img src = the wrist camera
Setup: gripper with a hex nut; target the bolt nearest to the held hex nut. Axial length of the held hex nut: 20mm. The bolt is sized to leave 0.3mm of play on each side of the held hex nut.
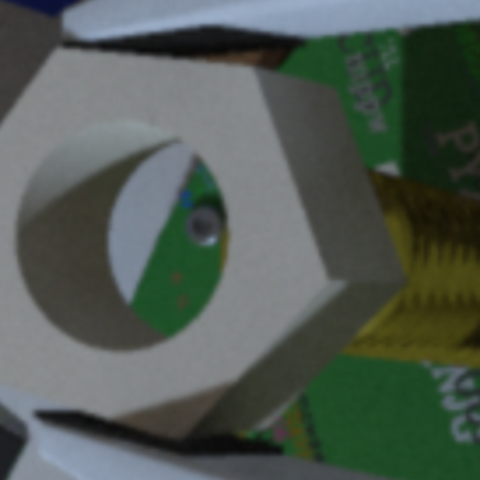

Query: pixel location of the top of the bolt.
(308,252)
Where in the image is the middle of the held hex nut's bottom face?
(205,241)
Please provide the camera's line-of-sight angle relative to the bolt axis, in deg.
25°
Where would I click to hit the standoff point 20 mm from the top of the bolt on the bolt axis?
(224,235)
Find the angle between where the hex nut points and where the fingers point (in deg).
71°
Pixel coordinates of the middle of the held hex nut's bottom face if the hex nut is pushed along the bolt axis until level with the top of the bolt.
(270,253)
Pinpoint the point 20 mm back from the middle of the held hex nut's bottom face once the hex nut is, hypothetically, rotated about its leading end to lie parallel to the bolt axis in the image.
(109,222)
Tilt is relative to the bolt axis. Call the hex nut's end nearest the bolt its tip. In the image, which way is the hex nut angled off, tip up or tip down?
Tip up
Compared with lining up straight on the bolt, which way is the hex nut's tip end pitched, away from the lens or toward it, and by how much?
Away from the lens, 3°
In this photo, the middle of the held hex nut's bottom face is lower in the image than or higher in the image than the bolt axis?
lower
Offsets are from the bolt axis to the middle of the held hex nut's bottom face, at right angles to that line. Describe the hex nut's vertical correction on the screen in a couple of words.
Move it up
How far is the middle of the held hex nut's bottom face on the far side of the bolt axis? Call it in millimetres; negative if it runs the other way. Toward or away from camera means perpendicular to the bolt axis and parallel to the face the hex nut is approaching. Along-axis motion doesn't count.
4.5
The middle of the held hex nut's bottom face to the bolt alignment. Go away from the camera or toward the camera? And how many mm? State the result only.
toward, 4.5 mm
